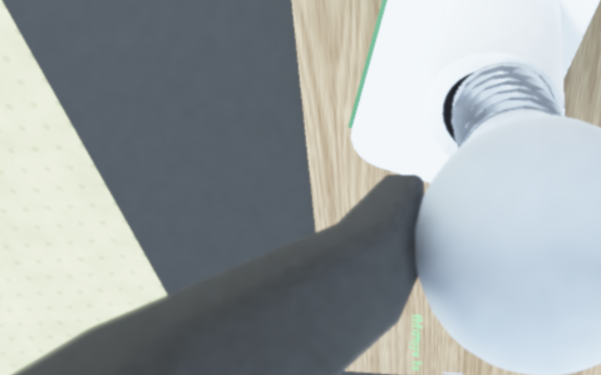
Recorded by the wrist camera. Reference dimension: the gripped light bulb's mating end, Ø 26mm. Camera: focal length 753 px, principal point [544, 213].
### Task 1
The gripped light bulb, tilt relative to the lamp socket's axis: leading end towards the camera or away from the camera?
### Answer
away
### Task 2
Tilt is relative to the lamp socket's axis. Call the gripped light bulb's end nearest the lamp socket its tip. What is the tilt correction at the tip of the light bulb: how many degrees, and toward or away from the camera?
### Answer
5° toward the camera
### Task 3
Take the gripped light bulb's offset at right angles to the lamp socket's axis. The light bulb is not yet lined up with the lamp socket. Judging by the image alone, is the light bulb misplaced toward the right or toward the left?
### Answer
Toward the right
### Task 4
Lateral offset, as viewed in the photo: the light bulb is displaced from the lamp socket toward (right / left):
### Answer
Right
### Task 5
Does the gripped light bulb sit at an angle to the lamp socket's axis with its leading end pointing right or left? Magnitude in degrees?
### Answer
left, 10°
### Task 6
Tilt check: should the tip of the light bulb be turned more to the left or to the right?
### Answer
right
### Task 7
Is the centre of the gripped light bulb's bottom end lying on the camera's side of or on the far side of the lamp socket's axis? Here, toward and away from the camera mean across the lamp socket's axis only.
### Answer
camera's side
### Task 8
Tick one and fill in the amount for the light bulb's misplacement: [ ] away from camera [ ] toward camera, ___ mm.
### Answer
Toward camera, 5.7 mm
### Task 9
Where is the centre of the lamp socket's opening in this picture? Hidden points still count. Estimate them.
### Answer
[494, 115]
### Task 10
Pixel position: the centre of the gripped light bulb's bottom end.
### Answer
[503, 108]
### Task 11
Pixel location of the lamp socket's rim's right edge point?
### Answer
[546, 120]
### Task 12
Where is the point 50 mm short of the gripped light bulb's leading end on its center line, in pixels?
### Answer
[539, 227]
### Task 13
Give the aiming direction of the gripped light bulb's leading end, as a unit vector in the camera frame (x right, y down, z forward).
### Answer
[-0.18, -0.57, 0.80]
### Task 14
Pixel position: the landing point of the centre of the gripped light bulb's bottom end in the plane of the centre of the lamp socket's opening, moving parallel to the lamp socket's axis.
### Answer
[504, 97]
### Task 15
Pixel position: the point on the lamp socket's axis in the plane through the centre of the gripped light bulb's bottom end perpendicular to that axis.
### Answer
[493, 127]
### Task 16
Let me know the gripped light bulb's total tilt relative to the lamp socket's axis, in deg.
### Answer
11°
